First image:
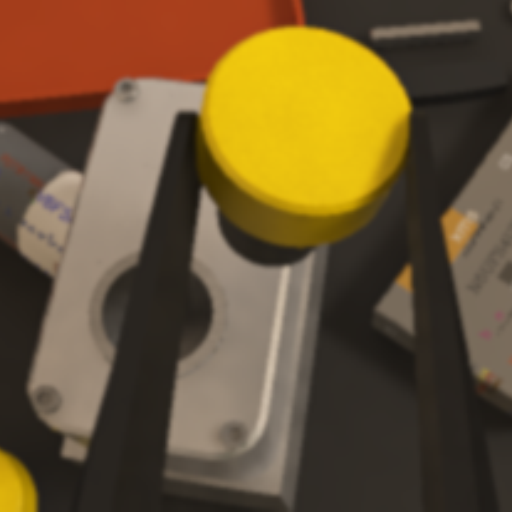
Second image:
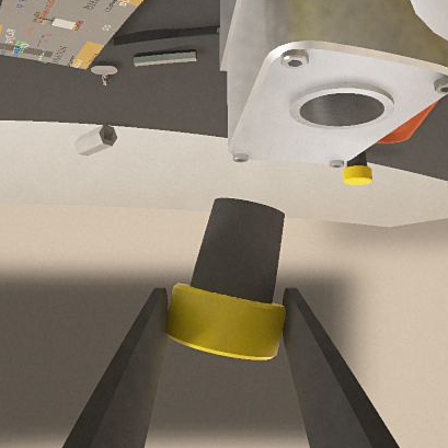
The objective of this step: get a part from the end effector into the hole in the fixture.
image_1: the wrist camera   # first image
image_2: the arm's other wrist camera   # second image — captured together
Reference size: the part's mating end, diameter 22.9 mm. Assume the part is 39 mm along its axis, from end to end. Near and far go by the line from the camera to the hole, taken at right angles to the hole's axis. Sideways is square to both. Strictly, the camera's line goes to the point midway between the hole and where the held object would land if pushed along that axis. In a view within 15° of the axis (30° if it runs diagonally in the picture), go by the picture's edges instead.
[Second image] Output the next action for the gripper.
Tilt the part's back end 12° to the right, pivoting on its tip. Shift the part 26.6 mm to the right and 7.0 mm nearer to the camera. Then slide it straight in.
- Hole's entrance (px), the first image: (156, 312)
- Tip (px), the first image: (271, 216)
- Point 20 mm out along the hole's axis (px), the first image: (137, 280)
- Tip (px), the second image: (249, 207)
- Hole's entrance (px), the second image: (342, 111)
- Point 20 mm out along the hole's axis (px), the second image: (346, 181)
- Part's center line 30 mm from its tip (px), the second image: (227, 312)
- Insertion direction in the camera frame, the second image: [0.00, -1.00, 0.02]
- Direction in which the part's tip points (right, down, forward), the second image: [0.21, -0.98, 0.01]
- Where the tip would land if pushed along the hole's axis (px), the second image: (248, 122)
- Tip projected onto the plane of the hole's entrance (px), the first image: (279, 263)
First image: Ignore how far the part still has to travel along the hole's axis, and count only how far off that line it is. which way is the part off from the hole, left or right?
right
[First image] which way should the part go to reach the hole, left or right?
left
